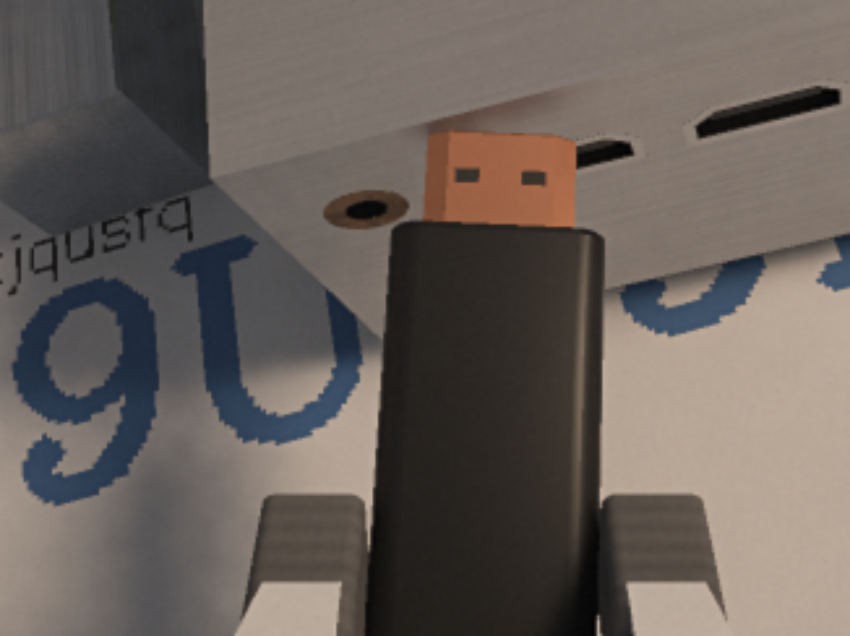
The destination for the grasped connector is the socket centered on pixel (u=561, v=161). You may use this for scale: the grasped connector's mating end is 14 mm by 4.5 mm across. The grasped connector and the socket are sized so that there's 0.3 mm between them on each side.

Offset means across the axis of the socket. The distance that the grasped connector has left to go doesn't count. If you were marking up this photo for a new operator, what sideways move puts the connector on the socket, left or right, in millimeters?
Right, 5.3 mm

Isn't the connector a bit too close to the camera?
Yes

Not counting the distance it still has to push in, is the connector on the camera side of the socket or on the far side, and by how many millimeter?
On the camera side, 10.7 mm.

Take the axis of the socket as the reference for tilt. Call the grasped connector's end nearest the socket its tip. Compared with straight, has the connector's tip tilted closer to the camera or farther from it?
Closer to the camera.

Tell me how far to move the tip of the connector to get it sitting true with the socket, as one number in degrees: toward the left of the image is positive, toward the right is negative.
12°

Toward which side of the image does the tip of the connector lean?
Right
